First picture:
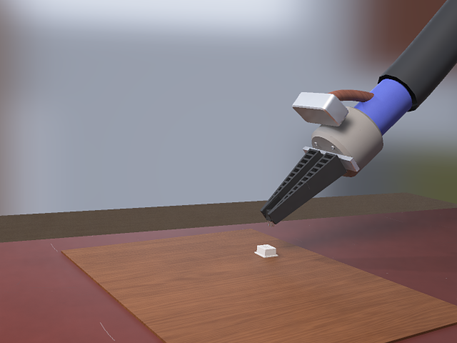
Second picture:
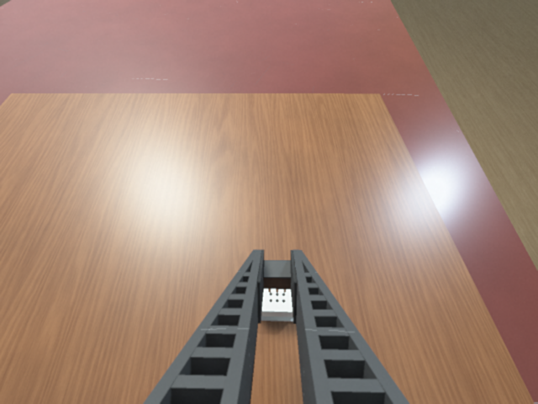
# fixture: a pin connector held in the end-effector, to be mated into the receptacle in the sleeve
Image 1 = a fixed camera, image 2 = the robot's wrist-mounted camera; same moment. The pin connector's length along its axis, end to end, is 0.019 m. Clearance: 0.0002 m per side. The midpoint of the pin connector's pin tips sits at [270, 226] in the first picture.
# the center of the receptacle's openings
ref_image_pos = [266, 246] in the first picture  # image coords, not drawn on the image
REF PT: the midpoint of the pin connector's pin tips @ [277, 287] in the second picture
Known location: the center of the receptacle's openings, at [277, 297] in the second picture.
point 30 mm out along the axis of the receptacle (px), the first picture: [267, 222]
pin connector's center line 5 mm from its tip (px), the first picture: [271, 222]
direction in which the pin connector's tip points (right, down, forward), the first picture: [-0.03, 0.98, 0.19]
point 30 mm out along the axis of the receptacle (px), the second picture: [280, 275]
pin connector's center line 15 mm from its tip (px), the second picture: [277, 273]
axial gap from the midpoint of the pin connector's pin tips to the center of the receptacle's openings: 25.5 mm
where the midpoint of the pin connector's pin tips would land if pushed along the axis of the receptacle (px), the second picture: [274, 305]
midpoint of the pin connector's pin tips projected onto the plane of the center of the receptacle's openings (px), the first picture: [270, 246]
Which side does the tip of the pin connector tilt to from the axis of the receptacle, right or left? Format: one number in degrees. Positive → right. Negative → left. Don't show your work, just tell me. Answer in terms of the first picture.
0.0
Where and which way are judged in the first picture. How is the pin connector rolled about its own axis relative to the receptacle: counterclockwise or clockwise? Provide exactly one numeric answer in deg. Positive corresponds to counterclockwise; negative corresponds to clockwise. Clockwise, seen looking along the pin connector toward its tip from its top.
0.0
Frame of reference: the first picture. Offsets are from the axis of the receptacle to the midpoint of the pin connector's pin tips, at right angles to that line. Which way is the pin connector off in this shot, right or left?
It's off to the right.
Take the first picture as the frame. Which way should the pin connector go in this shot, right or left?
It should go left.
